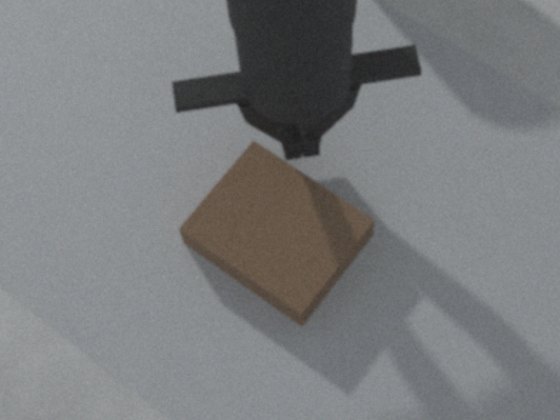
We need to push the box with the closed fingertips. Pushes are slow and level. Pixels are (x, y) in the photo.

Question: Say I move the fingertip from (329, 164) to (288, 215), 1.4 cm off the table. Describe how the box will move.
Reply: It slides along with almost no turn.
